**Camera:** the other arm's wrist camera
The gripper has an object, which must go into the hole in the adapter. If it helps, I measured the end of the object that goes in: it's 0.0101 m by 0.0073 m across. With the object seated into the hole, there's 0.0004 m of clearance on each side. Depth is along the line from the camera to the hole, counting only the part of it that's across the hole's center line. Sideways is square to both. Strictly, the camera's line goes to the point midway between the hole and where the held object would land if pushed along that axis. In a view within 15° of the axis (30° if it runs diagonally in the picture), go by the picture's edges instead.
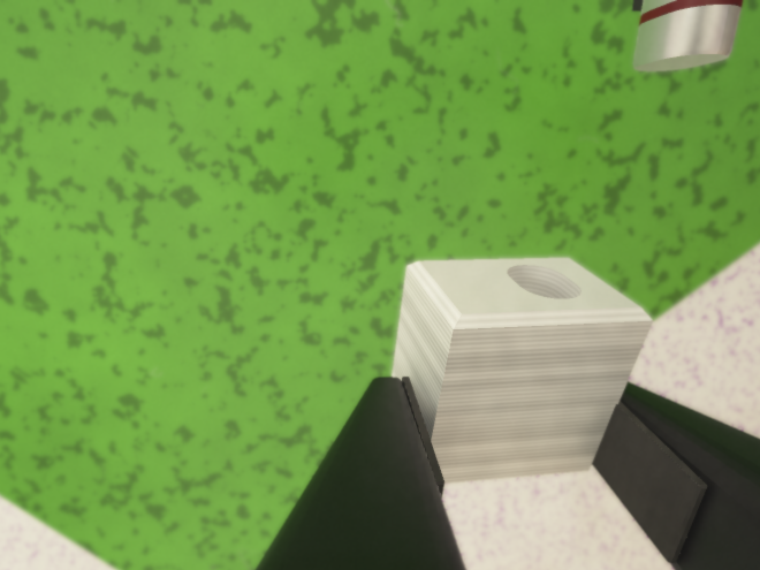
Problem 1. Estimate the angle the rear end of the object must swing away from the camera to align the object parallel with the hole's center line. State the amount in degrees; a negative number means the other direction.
-11
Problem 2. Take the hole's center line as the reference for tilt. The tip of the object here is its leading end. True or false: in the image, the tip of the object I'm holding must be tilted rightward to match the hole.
False
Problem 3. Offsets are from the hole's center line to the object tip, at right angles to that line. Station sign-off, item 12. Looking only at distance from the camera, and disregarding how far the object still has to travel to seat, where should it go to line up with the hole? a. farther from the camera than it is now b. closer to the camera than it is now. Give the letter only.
b
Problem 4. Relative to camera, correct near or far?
Near
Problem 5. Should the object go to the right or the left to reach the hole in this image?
The left
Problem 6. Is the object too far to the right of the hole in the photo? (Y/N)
Y
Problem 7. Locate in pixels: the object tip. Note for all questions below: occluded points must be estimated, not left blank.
[678, 63]
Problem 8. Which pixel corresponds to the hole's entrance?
[543, 280]
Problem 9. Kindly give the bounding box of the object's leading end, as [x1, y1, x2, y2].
[634, 54, 727, 71]
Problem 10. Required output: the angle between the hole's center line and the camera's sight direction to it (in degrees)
69
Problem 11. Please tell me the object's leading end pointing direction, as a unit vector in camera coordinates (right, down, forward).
[0.00, 0.95, 0.31]
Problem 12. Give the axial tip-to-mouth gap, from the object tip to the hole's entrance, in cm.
2.63
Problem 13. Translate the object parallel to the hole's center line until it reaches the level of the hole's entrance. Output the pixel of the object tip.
[602, 278]
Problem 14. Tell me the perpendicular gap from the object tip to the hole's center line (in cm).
0.90
